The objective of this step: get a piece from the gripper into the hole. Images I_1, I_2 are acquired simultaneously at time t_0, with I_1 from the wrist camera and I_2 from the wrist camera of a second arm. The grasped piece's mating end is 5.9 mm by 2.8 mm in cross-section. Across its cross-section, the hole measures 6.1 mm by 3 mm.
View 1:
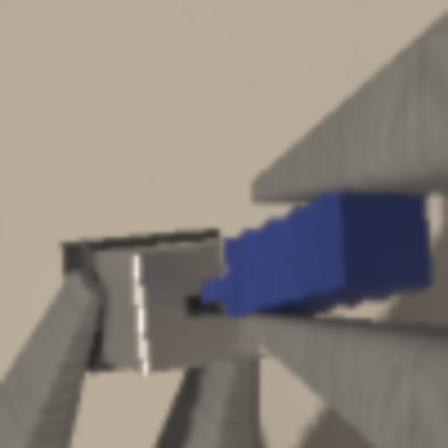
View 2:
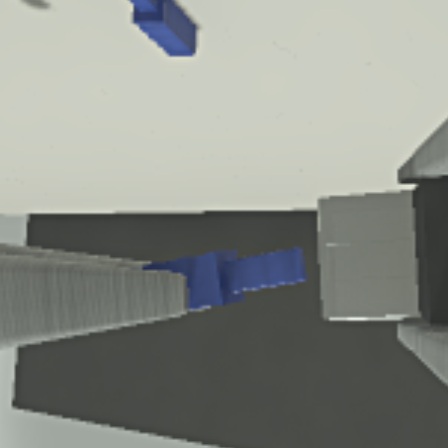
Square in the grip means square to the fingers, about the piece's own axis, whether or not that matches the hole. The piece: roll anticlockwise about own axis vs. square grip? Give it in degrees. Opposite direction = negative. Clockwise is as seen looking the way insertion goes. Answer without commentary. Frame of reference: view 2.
0
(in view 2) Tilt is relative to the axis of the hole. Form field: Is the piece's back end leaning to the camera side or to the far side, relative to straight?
The back end leans 9° to the far side.
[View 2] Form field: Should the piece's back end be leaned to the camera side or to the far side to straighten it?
The back end should be leaned 9° to the camera side.
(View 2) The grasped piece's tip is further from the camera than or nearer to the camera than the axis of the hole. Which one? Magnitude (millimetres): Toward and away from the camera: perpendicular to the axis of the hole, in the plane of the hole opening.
1.8 mm further
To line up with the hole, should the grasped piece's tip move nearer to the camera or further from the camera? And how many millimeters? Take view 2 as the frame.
1.8 mm nearer
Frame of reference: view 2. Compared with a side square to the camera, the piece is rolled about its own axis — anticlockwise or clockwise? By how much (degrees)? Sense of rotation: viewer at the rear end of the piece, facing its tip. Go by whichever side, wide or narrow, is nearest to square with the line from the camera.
Hard to tell from this view: somewhere between 25° clockwise and 17° anticlockwise. I'd look again from closer, or from another side.
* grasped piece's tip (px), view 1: [222, 292]
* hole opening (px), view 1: [206, 305]
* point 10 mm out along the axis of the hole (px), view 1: [240, 308]
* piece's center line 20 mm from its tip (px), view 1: [283, 272]
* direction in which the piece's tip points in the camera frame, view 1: [-0.20, 0.14, 0.97]
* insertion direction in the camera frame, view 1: [-0.30, -0.01, 0.95]
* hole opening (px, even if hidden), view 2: [327, 262]
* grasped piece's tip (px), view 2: [302, 264]
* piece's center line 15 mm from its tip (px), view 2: [225, 277]
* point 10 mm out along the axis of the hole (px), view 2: [270, 266]
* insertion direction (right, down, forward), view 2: [0.97, -0.06, -0.25]
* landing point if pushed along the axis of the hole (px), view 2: [329, 262]
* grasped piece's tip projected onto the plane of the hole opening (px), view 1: [206, 291]
